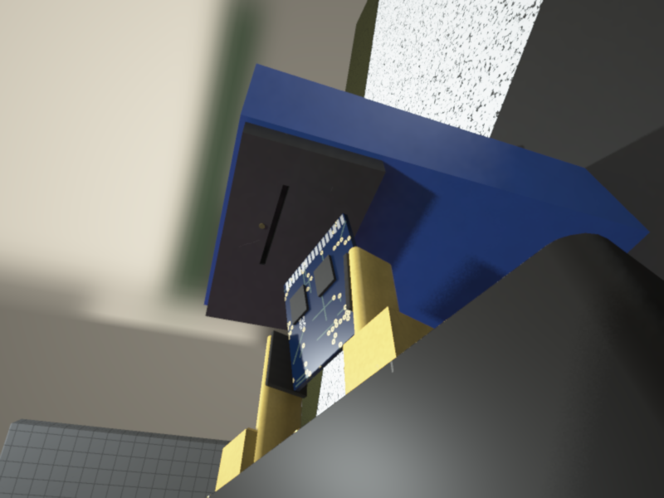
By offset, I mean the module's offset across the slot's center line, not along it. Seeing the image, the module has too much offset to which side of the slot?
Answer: The right
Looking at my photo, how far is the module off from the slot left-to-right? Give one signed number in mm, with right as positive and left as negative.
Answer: +13.6 mm
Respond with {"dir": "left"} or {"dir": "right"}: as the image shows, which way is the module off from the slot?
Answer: {"dir": "right"}
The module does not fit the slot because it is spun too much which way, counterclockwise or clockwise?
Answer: clockwise
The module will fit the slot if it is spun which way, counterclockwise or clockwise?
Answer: counterclockwise
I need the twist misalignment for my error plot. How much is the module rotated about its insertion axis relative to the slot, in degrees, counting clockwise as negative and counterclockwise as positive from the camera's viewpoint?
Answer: -16°
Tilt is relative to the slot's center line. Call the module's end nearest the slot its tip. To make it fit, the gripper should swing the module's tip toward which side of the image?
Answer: Right
